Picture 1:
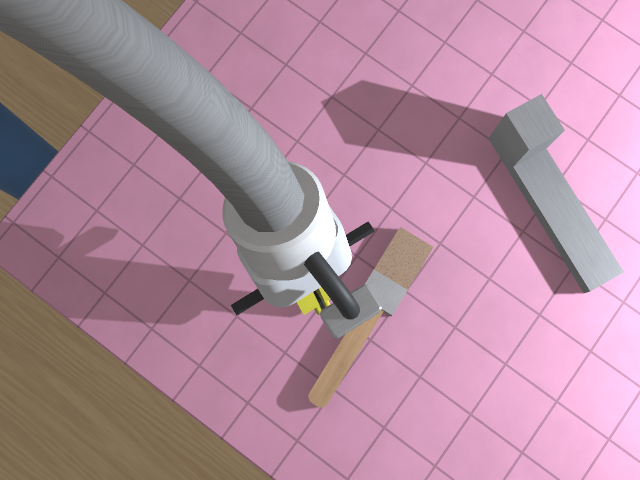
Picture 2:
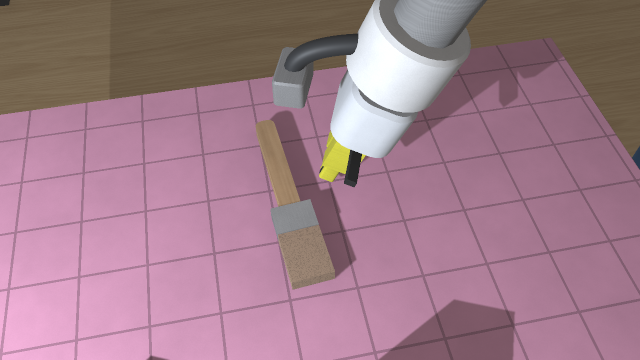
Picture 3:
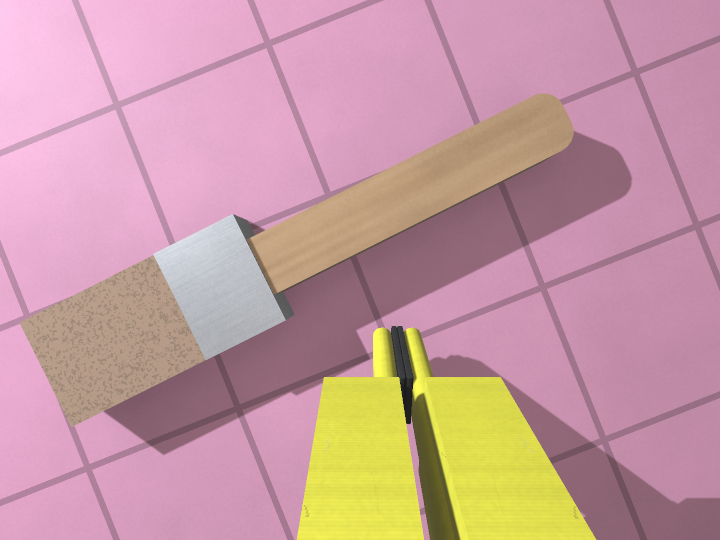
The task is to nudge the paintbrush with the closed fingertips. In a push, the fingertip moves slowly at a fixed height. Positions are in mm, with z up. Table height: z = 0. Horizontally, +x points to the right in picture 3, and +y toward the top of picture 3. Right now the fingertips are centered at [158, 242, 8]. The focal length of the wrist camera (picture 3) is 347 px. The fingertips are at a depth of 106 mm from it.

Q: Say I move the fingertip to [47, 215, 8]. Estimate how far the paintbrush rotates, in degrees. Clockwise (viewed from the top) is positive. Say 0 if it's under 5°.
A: 0
